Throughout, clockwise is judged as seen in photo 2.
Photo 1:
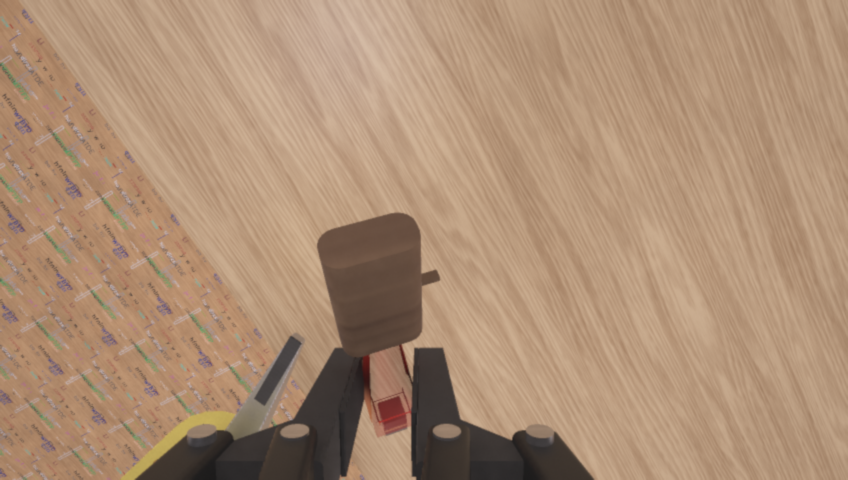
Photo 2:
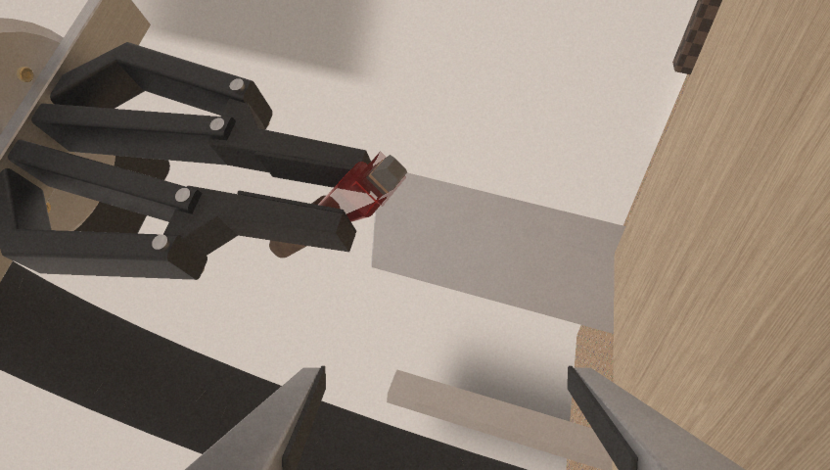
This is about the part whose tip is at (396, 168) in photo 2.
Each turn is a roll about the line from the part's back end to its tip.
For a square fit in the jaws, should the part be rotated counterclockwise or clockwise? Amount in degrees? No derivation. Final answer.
Counterclockwise, 19°
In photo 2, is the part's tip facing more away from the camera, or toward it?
Toward
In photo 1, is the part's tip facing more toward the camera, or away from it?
Away
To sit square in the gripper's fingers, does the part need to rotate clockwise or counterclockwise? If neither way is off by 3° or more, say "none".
Counterclockwise
